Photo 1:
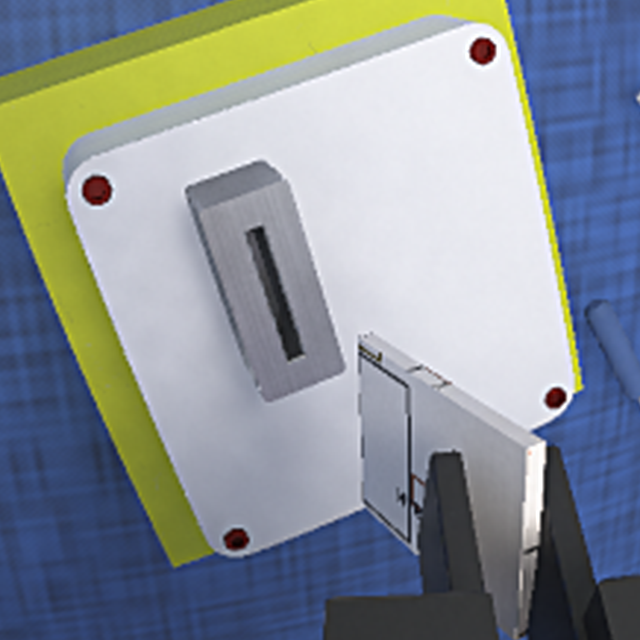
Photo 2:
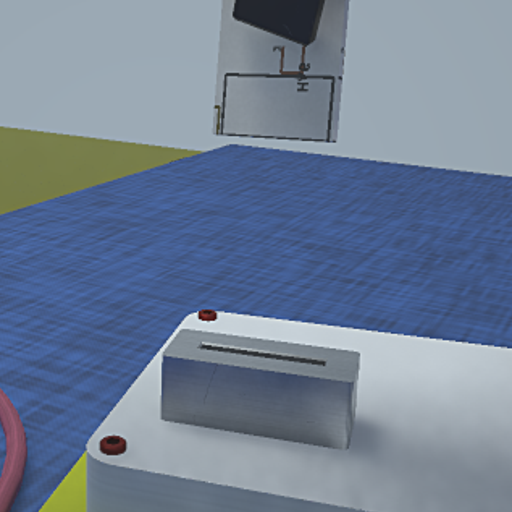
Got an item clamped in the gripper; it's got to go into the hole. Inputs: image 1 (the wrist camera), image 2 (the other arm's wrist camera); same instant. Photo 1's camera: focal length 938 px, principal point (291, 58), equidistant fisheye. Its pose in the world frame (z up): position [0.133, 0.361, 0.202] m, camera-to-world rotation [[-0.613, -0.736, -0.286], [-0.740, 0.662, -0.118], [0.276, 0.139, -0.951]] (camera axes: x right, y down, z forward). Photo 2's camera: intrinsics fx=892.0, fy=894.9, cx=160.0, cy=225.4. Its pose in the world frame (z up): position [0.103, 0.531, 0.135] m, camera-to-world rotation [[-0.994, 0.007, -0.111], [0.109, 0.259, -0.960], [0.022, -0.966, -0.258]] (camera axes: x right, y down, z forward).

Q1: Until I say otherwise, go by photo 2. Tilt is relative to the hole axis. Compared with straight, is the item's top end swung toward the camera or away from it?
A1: The top end is swung away from the camera.
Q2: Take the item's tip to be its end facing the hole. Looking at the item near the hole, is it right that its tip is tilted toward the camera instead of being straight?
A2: Yes
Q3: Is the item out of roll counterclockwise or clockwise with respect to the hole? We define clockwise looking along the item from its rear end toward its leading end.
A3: Clockwise
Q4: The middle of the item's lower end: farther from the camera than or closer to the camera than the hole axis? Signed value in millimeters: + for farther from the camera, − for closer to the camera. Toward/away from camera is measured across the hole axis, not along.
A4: 0.0
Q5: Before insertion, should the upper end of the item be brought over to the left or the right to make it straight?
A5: left
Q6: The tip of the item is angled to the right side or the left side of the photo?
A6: It is angled to the left side.
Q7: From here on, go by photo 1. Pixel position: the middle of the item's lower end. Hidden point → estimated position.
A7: (367, 422)
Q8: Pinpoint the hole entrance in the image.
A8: (276, 296)
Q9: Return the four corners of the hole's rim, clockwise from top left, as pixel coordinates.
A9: (246, 233), (262, 226), (304, 355), (289, 361)
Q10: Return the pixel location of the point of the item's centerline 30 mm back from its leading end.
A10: (518, 539)
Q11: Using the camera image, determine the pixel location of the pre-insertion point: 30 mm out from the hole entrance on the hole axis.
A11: (335, 379)
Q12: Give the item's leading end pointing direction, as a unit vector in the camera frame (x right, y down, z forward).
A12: [-0.43, -0.08, 0.90]
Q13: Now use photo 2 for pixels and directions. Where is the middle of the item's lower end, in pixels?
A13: (272, 138)
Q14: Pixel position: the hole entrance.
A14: (261, 353)
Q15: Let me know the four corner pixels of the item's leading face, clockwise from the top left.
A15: (212, 134), (332, 142), (336, 142), (217, 135)
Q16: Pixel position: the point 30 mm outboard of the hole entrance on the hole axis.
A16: (270, 205)
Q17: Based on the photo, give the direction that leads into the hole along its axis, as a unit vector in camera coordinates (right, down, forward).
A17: [-0.02, 0.97, 0.26]
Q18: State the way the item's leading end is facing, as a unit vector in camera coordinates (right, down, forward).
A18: [-0.07, 0.99, 0.10]
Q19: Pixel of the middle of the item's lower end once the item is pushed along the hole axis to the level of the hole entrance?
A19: (260, 353)
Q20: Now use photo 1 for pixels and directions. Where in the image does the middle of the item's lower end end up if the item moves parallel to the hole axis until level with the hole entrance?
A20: (275, 295)
